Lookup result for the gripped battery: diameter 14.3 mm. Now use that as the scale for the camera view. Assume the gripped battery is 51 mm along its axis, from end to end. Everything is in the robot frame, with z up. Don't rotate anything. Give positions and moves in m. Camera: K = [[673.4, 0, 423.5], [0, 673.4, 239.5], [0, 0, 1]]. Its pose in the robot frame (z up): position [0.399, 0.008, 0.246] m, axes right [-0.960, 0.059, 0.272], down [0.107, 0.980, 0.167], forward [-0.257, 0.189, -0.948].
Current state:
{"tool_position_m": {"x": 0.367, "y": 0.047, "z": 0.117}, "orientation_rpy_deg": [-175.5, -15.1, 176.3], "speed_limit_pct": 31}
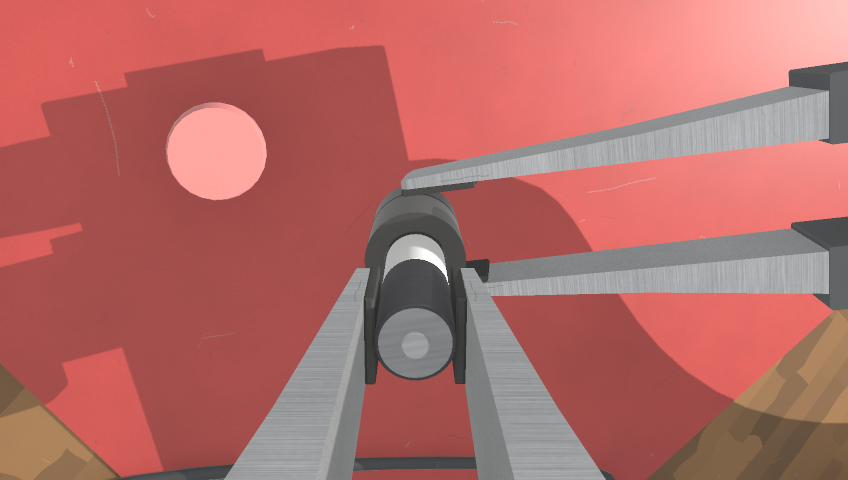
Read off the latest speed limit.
31%

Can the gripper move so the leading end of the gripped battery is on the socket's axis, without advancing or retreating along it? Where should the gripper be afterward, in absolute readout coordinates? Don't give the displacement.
{"x": 0.367, "y": 0.047, "z": 0.117}
